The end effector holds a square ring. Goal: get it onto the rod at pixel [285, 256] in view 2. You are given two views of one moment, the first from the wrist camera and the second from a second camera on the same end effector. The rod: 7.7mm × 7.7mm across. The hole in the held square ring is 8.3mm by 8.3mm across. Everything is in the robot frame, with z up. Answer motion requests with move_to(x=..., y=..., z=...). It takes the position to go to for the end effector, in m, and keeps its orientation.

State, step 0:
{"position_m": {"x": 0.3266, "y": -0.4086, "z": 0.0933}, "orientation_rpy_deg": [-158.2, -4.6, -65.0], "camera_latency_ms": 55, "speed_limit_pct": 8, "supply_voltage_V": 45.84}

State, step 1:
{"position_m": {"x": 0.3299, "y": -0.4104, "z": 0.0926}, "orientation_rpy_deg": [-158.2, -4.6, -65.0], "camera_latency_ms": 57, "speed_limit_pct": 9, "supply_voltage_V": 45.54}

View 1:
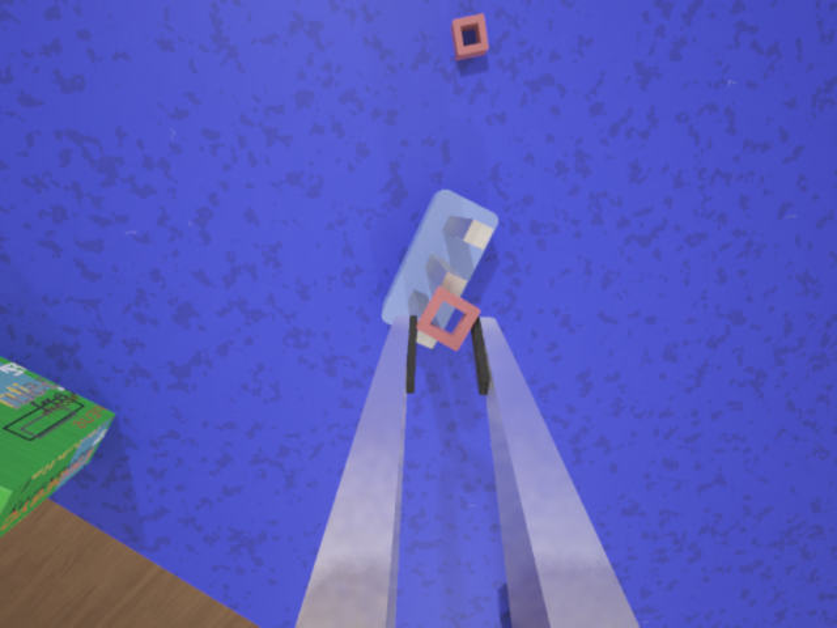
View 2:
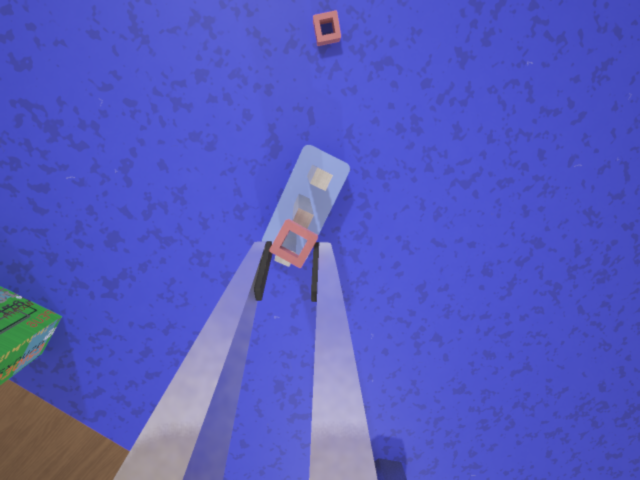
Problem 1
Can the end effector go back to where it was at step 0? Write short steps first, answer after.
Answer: Now at {"x": 0.3299, "y": -0.4104, "z": 0.0926}
Move by {"x": -0.0033, "y": 0.0018, "z": 0.0007}
x: 0.3299 - 0.0033 = 0.3266
y: -0.4104 + 0.0018 = -0.4086
z: 0.0926 + 0.0007 = 0.0933
Answer: move_to(x=0.3266, y=-0.4086, z=0.0933)
